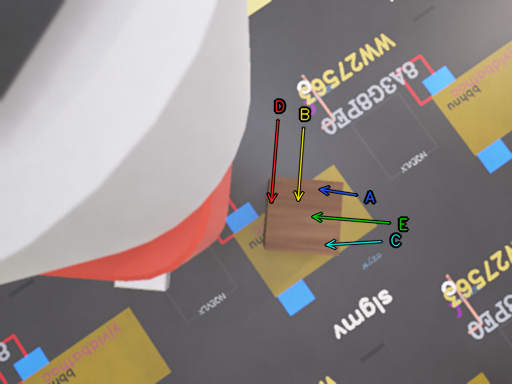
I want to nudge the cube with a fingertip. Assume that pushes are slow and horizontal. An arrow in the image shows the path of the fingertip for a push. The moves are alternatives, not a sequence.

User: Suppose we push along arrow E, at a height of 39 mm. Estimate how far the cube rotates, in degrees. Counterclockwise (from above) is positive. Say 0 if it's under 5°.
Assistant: 0

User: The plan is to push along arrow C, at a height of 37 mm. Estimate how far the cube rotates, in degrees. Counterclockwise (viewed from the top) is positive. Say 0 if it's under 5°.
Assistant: -12

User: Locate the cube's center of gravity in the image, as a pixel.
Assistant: (299, 215)
